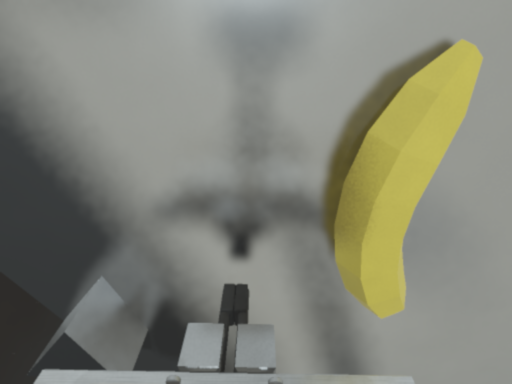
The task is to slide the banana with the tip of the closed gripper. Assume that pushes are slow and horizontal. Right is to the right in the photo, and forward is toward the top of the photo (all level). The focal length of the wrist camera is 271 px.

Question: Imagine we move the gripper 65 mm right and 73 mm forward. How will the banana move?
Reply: It slides, and turns clockwise by about 20° (seen from above).

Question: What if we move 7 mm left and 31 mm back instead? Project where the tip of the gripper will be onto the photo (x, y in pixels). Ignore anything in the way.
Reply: [226, 329]
